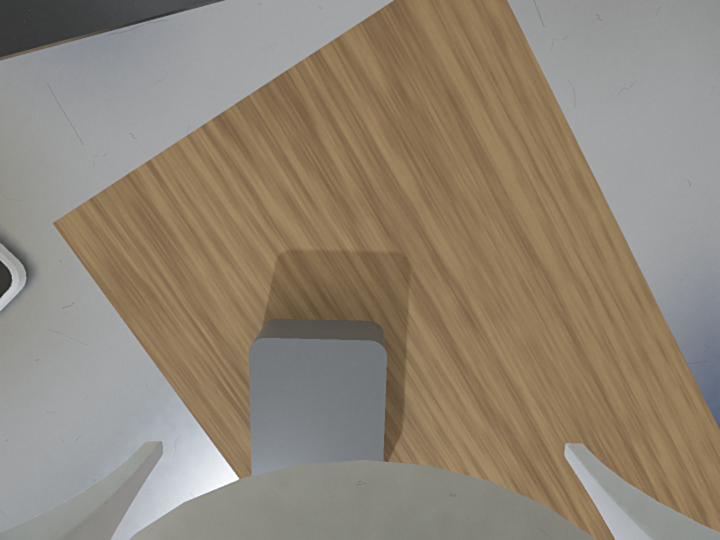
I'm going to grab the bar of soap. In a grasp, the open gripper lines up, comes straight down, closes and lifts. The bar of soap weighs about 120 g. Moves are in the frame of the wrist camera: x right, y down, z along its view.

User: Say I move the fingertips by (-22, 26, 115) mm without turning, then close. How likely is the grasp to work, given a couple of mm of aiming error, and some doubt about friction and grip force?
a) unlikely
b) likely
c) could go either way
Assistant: b

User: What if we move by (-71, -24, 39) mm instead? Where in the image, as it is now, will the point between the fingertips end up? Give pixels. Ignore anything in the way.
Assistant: (147, 331)

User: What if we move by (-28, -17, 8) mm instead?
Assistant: (256, 374)

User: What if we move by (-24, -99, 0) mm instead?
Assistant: (266, 52)

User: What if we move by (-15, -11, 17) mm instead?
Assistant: (310, 387)

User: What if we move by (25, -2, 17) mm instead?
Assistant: (451, 418)

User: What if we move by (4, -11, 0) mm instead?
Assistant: (380, 403)

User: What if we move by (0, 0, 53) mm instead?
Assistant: (362, 394)

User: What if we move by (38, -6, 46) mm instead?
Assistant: (471, 382)
